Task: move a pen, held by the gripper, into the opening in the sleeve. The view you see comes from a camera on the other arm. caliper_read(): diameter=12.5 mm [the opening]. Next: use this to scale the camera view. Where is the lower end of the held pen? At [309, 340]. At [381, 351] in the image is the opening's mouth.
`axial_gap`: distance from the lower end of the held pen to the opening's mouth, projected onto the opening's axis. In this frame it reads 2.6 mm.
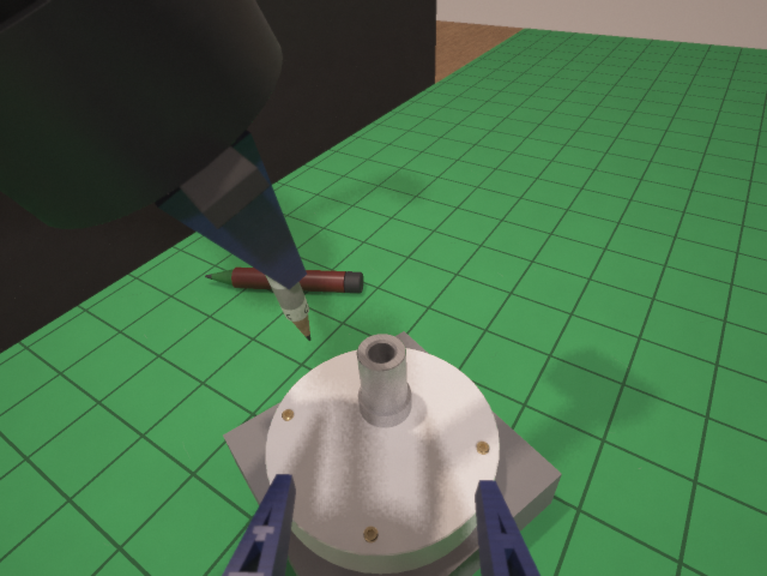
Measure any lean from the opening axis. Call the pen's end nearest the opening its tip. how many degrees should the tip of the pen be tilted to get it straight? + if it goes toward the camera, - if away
+12°
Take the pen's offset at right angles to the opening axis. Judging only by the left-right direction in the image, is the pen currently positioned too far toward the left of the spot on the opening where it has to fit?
Yes
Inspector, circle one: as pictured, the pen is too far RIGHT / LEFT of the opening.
Left
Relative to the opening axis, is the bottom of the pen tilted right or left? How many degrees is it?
5° right
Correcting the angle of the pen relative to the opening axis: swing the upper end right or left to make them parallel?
right
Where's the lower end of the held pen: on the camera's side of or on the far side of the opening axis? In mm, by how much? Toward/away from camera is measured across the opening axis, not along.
11.5 mm to the far side
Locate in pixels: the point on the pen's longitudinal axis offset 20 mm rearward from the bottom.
[299, 316]
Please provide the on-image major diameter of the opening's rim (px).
27
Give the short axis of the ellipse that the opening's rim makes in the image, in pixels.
20
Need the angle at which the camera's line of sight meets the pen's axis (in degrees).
34
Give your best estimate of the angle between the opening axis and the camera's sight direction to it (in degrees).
42
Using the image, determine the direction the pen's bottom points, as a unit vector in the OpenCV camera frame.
[0.10, 0.59, 0.80]
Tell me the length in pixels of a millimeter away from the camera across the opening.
1.6
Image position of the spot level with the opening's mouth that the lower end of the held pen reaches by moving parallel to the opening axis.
[310, 344]
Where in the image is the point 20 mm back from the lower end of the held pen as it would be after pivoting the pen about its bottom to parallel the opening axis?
[303, 308]
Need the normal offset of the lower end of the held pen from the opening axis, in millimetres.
33.8
